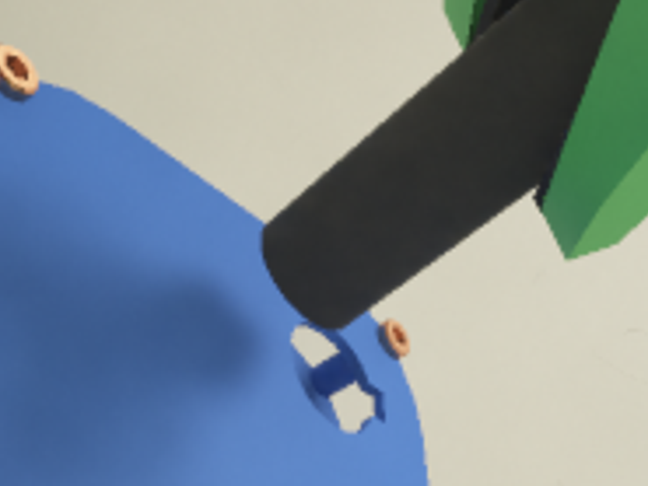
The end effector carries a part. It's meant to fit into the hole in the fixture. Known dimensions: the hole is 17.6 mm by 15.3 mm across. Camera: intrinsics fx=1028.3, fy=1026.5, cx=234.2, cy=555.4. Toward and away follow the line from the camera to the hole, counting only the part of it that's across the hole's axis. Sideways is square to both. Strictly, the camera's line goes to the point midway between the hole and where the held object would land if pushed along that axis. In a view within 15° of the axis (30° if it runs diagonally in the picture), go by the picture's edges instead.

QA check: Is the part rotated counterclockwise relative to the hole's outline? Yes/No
Yes
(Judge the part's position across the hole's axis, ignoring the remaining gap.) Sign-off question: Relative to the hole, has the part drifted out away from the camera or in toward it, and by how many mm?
In toward the camera, 10.4 mm
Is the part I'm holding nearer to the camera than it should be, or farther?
It's nearer than it should be.
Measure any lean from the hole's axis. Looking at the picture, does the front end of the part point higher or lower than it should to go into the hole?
lower
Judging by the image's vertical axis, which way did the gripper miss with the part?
Up
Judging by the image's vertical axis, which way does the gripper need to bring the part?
Down
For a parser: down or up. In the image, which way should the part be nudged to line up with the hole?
down
